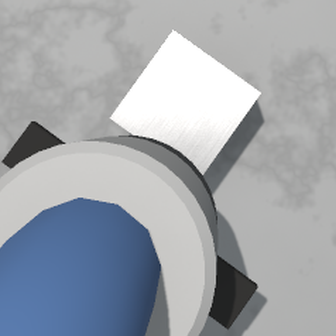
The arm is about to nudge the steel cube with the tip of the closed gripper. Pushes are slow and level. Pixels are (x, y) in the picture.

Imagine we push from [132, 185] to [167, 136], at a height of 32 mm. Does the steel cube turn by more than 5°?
No
